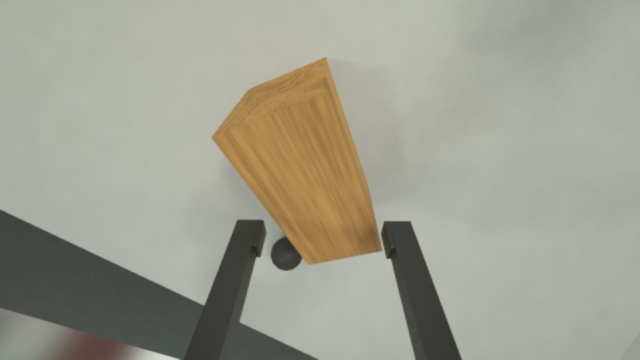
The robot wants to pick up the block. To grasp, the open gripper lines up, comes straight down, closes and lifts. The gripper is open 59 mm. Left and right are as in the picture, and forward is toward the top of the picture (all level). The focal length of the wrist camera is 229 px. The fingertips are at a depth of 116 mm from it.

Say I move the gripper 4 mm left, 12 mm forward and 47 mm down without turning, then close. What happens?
It's held firmly, and lifts cleanly.

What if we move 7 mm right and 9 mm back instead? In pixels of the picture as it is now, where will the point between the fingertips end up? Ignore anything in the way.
[336, 237]

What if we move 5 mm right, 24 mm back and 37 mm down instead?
[330, 205]
